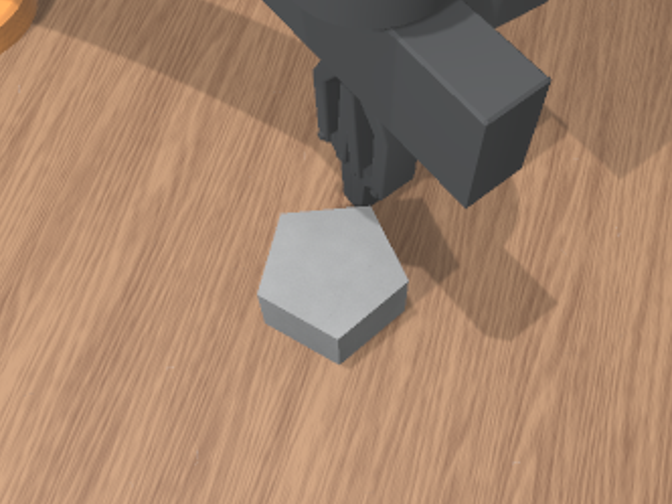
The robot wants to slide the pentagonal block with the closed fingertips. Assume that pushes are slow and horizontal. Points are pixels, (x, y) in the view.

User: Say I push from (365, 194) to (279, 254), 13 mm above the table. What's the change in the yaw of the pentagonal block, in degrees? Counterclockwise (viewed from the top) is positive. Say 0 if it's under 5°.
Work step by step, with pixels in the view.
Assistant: In the view, it goes mostly left.
The center of mass is at (331, 281). Projected to the push's height, it's at (332, 285).
The push's line passes above the center of mass.
Pushing left, above the center of mass, turns it counterclockwise.
Answer: 27
